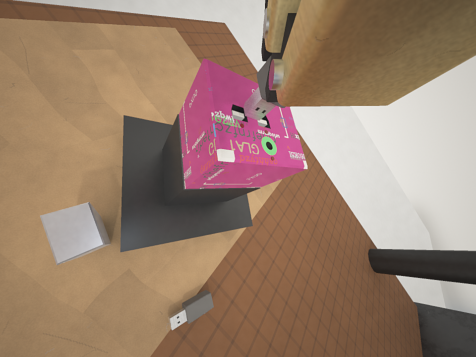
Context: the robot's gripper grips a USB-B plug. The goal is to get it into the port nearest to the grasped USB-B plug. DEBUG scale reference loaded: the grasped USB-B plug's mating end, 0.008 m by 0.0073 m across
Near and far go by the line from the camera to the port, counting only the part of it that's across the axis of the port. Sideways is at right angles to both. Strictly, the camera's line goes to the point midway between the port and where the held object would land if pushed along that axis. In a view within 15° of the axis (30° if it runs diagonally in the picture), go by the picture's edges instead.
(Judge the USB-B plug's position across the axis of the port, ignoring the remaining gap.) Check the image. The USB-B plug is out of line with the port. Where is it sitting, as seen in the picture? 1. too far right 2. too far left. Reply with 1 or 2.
1

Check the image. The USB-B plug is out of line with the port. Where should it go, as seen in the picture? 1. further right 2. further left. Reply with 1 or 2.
2
